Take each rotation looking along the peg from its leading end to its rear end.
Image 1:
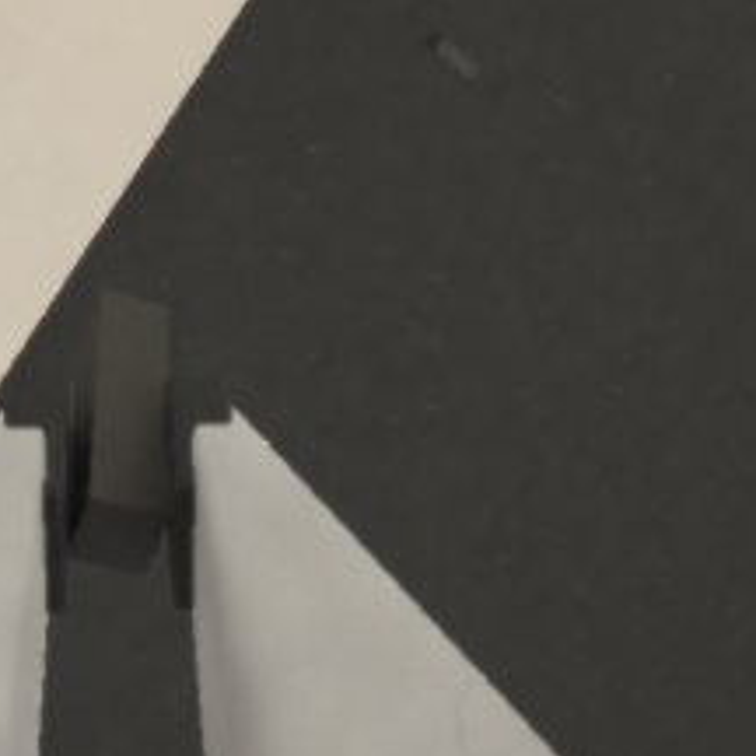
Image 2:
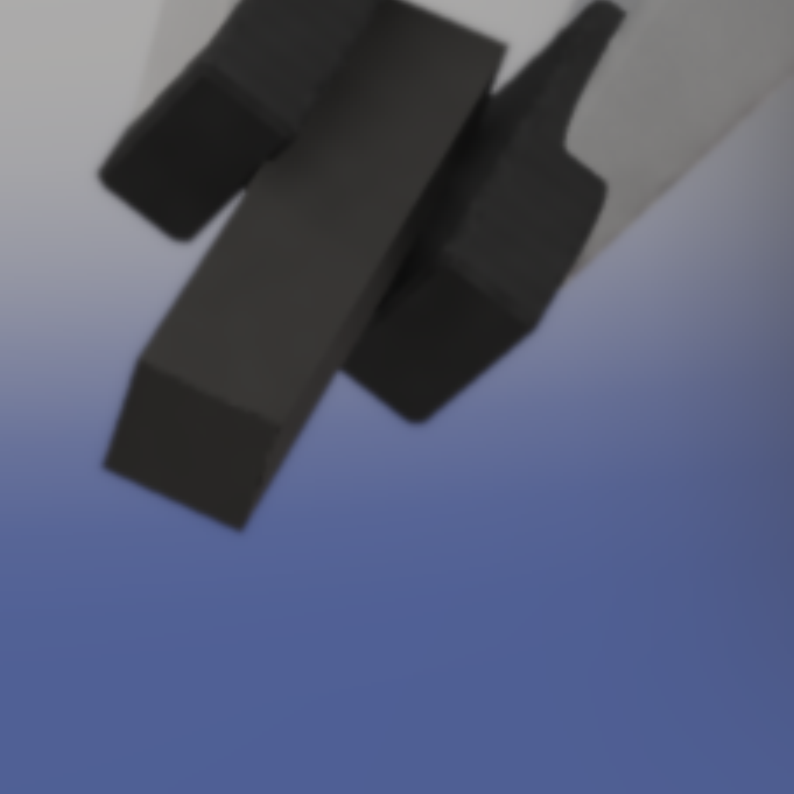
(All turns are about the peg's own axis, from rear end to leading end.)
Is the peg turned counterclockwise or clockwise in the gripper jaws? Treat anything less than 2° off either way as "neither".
Counterclockwise
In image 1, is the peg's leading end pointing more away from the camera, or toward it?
Away
